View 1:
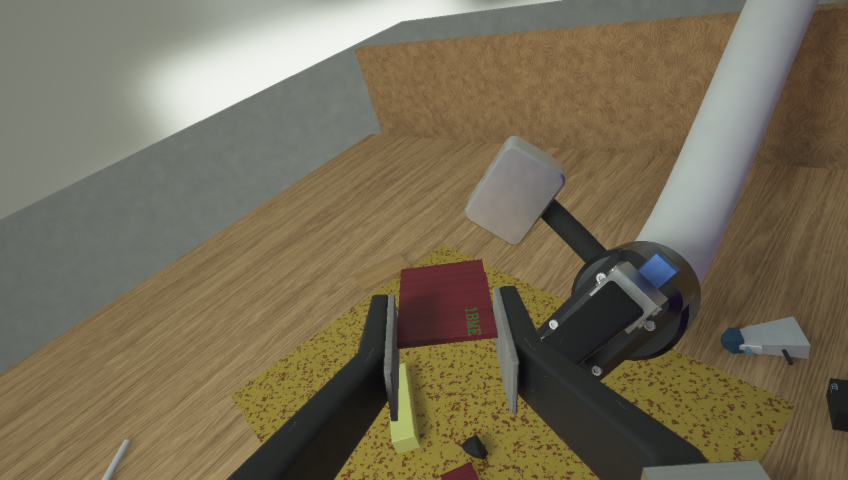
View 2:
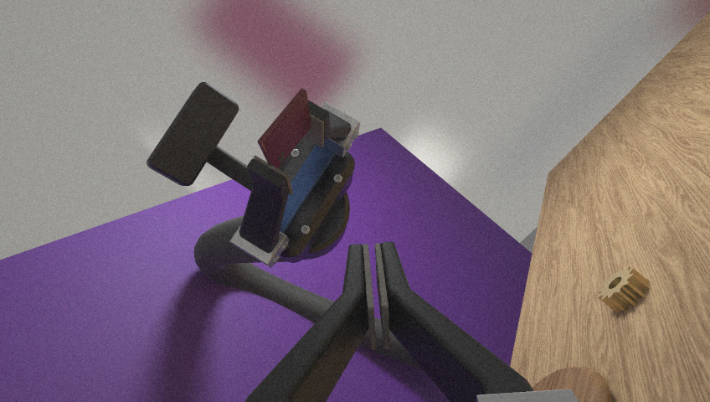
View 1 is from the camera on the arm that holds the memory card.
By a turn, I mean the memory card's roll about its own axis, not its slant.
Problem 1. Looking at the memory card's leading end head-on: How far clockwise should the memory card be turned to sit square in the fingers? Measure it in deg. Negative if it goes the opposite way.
-4.9
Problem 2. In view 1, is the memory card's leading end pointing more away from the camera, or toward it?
Away
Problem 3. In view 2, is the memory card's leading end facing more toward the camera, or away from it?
Toward
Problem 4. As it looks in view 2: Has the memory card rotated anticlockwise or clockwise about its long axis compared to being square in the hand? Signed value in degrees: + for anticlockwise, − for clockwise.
-4.9
